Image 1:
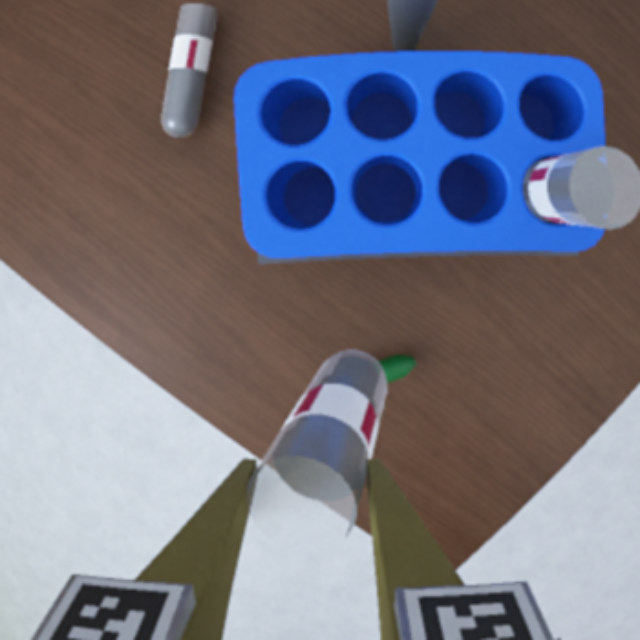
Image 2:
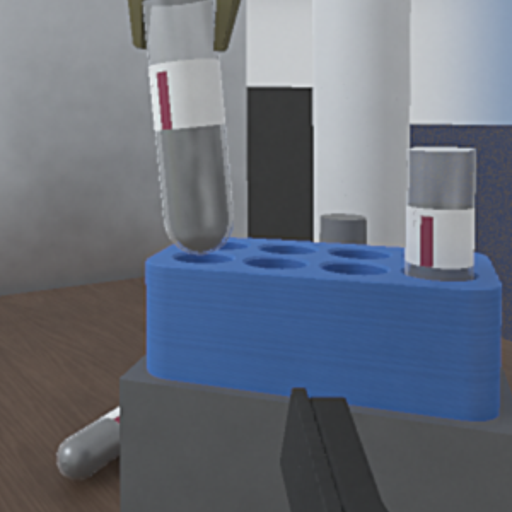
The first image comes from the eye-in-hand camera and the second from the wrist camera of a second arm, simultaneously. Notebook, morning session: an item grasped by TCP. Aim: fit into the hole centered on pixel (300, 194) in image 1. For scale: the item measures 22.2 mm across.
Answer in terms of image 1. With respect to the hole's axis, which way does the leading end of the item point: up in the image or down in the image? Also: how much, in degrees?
Up, 1 degree

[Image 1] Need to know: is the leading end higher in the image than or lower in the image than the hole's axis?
Lower

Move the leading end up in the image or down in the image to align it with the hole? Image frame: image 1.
Up

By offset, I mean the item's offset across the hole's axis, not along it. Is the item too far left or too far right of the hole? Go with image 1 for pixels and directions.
right

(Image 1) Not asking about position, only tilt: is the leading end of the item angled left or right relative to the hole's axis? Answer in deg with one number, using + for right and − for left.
5

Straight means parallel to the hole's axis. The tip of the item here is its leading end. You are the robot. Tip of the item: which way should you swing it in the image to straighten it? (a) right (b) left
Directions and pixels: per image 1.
b
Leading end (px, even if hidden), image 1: x=356, y=374
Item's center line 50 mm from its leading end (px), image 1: x=328, y=439
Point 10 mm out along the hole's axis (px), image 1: x=295, y=194
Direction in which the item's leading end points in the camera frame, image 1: [0.17, -0.34, 0.92]
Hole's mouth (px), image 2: x=203, y=256
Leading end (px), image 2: x=202, y=253
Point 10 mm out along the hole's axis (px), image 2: x=203, y=232
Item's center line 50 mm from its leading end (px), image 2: x=187, y=97
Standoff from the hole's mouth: 13.7 mm
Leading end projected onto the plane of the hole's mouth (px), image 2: x=202, y=296
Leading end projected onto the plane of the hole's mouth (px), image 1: x=357, y=363
